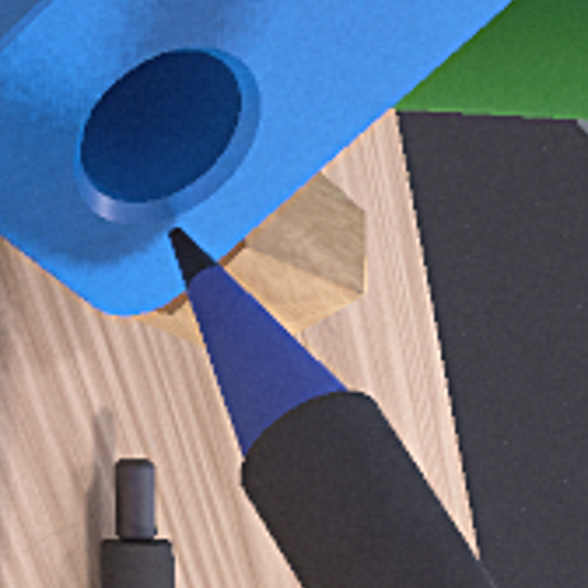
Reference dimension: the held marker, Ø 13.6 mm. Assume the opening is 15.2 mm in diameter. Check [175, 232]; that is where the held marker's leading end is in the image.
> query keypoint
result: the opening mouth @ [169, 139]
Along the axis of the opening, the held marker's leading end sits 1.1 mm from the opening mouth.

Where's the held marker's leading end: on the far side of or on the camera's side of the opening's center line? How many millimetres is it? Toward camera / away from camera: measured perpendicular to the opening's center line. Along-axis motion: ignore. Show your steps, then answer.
Leading end at [175, 232], opening at [169, 139]
Gap along the axis ≈ 1.1 mm
Pushed straight in, it lands at [169, 224]
Its miss has a component of 68.5 px away from the camera
Scale that way ≈ 7.97 px/mm
Offset = 68.5 / 7.97 = 8.6 mm
Answer: Far side, 8.6 mm
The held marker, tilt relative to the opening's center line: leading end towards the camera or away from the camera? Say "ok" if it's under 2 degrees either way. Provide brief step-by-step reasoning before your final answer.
If it were straight, the held marker would be seen about 51° from end-on
It's seen about 52° from end-on
Its rear end leans 52 - 51 = 1° away from the camera, so its leading end points towards the camera
Answer: ok
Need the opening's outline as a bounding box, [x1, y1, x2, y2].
[87, 60, 247, 212]
